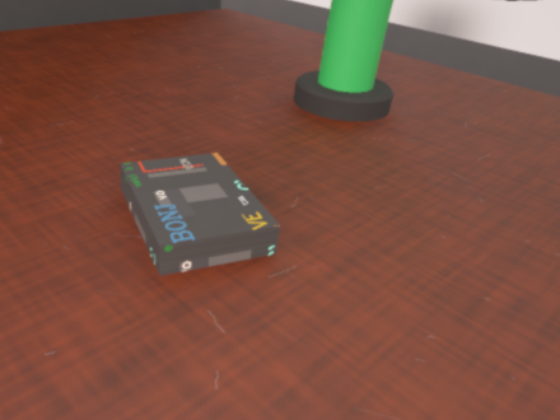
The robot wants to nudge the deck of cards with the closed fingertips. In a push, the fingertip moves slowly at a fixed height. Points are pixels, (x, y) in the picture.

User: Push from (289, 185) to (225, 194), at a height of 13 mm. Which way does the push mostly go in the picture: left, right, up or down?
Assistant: left

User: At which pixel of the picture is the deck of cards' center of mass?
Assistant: (192, 205)

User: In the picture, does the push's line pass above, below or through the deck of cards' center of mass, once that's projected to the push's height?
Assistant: Through it

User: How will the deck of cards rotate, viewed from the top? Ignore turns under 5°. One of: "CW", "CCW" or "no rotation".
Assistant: no rotation
